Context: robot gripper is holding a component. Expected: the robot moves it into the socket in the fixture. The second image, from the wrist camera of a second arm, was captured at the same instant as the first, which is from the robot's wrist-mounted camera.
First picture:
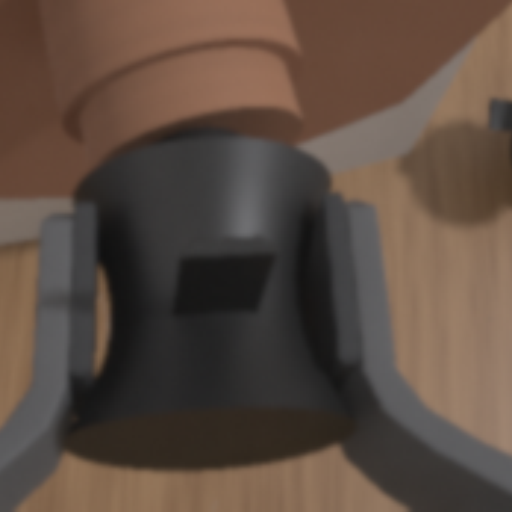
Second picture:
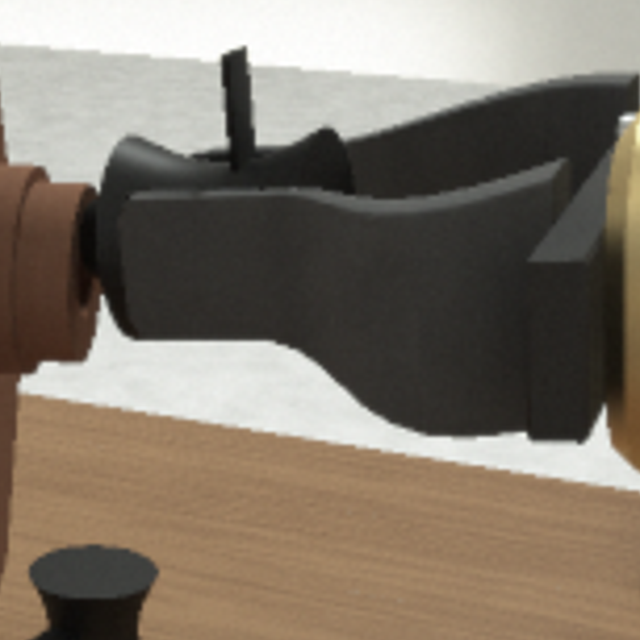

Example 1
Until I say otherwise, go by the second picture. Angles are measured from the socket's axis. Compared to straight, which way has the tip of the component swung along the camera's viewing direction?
Away from the camera
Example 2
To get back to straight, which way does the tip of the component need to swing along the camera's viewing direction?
Toward the camera
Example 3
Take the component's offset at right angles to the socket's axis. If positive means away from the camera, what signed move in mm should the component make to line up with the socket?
+2 mm
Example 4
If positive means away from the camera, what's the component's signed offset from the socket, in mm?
-2 mm
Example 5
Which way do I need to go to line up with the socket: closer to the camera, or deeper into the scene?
Deeper into the scene.
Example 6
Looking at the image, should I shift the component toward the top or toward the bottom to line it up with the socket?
Shift it toward the bottom of the image.
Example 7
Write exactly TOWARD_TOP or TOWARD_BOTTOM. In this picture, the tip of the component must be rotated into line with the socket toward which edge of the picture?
TOWARD_TOP
